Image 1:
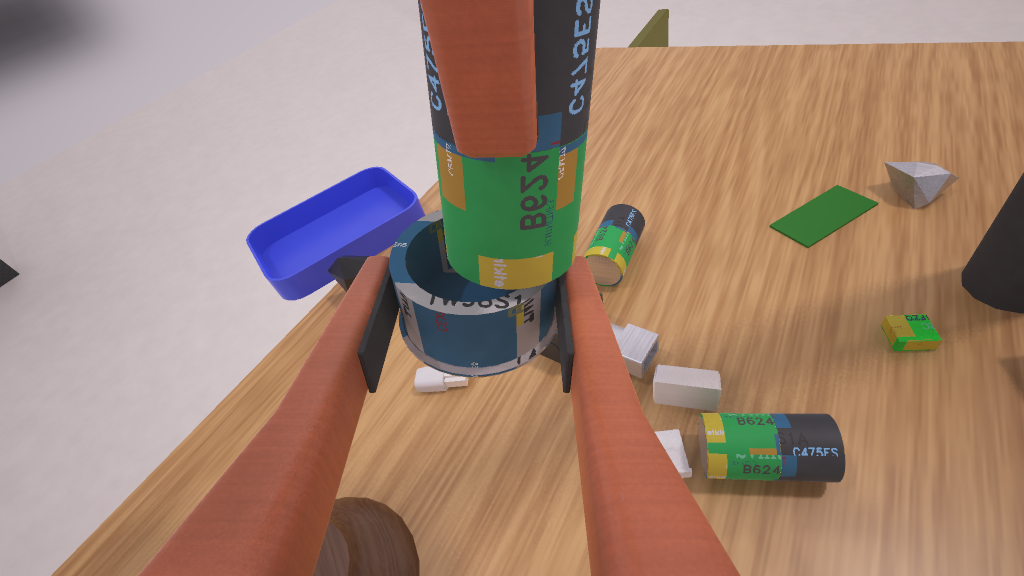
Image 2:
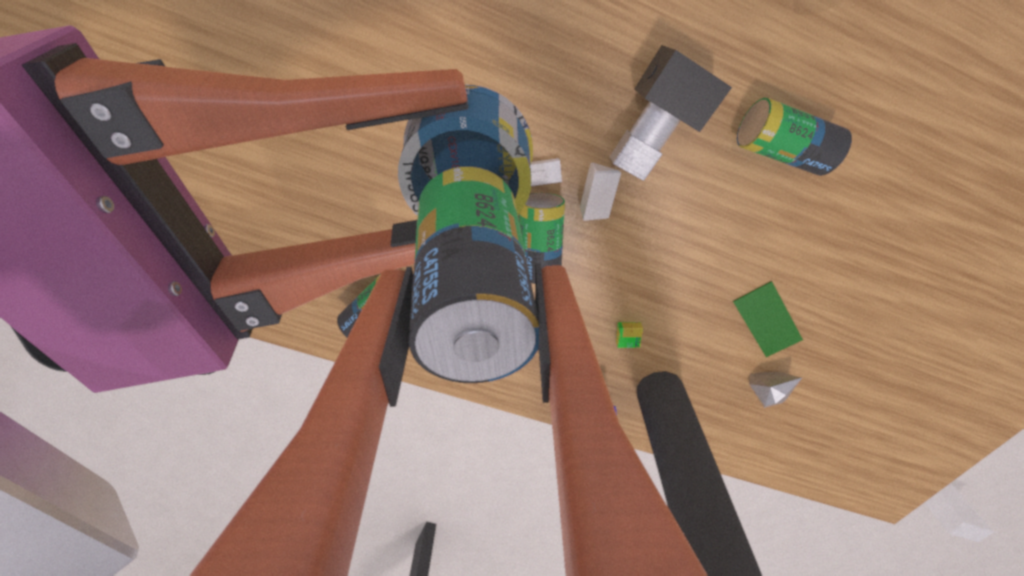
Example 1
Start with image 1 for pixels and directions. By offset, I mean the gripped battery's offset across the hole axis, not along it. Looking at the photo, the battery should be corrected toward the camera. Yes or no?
No
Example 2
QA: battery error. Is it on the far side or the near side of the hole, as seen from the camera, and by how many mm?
Near side, 1.8 mm
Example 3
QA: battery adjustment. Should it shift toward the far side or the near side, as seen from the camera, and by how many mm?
Far side, 1.8 mm
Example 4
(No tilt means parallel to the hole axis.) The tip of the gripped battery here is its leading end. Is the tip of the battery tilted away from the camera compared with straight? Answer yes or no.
no
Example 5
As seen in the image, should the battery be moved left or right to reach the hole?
Left
